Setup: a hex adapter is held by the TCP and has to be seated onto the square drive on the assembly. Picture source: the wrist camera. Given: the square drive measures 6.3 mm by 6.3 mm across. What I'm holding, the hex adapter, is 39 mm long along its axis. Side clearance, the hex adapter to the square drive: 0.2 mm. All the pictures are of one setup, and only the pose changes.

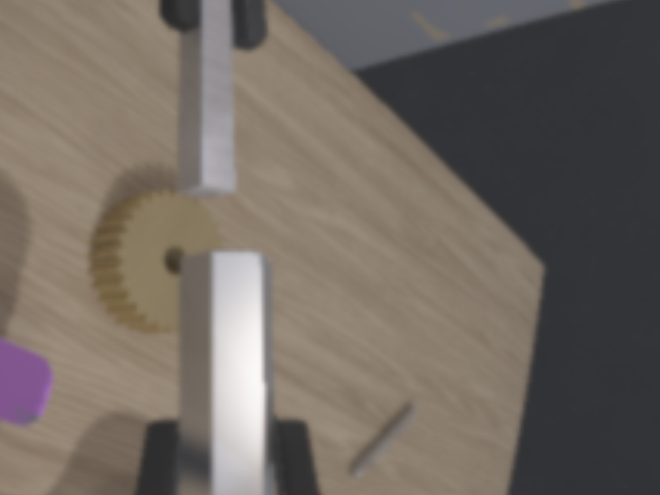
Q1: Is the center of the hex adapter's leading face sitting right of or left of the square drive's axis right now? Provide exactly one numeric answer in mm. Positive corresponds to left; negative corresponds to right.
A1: -2.9
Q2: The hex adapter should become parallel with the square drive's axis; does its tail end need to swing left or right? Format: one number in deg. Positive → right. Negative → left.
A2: +0.2

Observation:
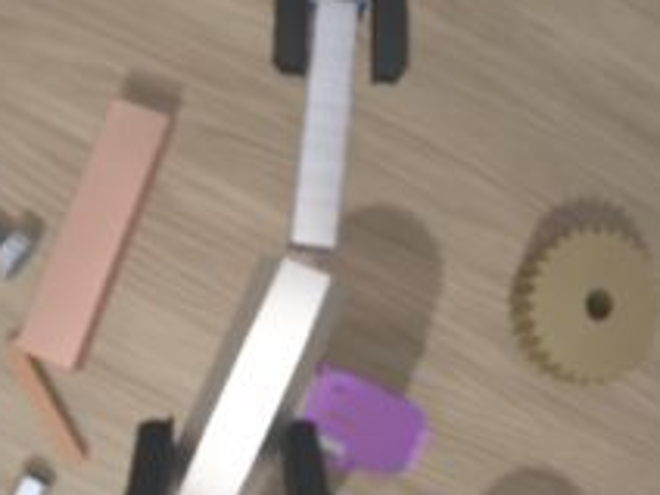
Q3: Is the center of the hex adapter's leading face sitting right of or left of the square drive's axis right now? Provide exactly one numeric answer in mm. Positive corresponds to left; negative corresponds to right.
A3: +0.4
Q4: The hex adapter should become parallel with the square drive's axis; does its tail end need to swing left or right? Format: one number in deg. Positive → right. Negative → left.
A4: +16.0

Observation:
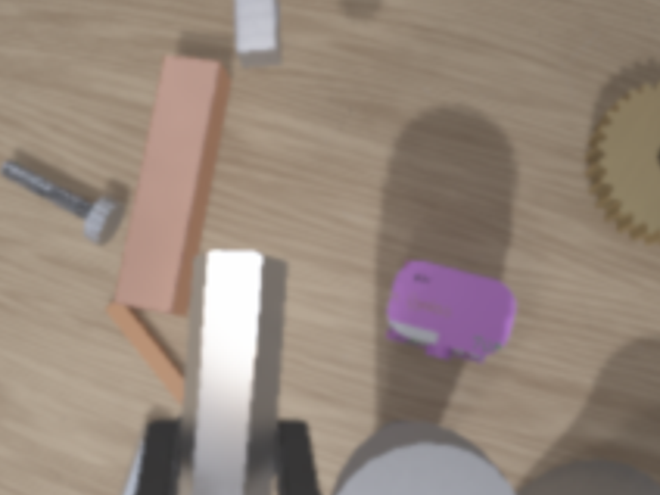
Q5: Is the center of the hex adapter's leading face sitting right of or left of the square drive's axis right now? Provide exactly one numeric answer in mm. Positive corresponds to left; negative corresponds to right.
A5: +3.4
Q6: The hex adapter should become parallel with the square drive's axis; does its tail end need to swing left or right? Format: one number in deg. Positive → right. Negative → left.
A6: +4.6

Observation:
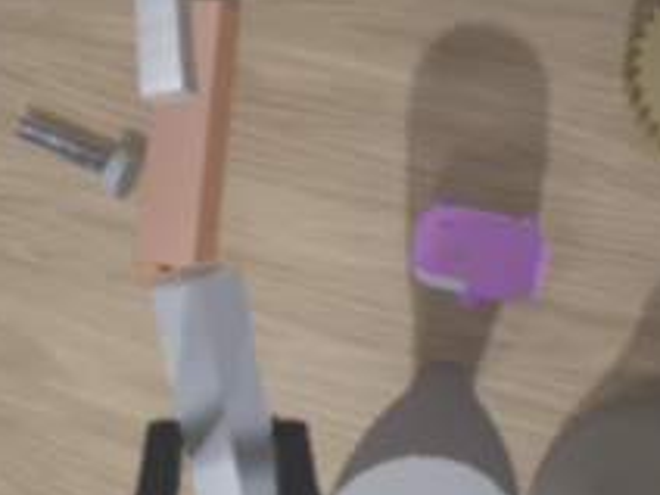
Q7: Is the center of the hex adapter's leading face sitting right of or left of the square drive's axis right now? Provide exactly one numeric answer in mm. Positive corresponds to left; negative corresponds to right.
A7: -1.4
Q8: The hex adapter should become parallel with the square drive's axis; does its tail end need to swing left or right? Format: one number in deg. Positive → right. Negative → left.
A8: -6.7

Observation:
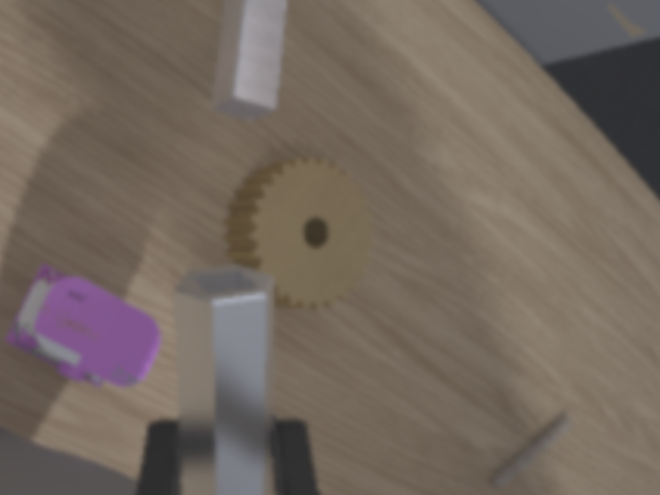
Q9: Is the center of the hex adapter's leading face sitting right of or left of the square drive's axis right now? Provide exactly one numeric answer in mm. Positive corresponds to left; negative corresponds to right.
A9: -0.3
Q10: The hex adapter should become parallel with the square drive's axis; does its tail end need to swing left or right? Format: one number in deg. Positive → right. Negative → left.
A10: -7.1
